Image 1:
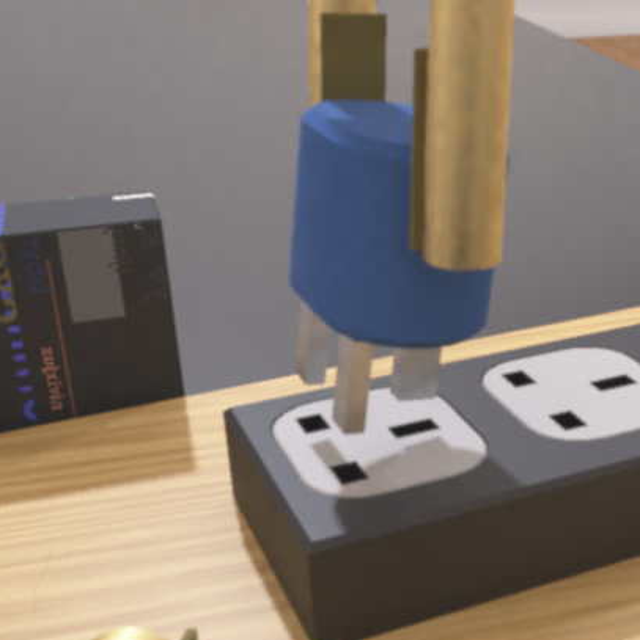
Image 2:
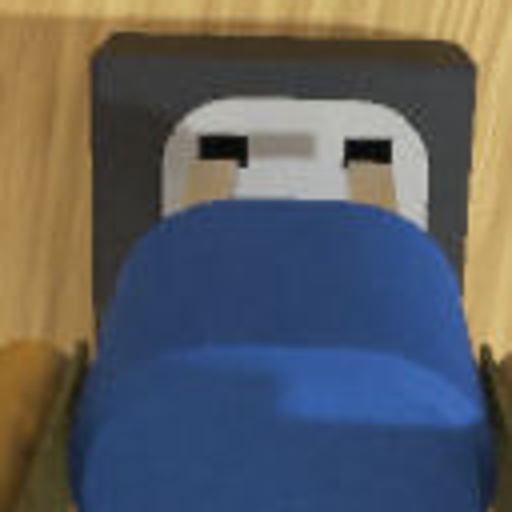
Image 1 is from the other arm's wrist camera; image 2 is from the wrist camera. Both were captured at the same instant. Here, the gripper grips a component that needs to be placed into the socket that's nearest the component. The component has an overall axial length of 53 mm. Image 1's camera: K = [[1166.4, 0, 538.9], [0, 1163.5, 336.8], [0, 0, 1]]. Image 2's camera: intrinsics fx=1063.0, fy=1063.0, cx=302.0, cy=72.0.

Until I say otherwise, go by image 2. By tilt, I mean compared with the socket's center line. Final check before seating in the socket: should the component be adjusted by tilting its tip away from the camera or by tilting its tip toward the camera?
It should be adjusted by tilting its tip 9° away from the camera.
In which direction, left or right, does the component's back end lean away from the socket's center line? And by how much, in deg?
1° left
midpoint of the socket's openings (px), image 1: [377, 436]
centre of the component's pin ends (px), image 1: [376, 399]
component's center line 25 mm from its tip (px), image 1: [389, 275]
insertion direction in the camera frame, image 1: [0.00, 0.92, 0.39]
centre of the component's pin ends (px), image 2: [291, 230]
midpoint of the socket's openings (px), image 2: [293, 212]
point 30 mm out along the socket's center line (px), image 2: [294, 291]
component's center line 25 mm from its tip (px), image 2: [287, 330]
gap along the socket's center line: 8.1 mm
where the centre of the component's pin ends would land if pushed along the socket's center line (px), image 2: [291, 212]
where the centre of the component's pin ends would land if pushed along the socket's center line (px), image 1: [378, 437]
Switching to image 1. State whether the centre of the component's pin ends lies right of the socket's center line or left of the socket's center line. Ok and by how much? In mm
0.1 mm right
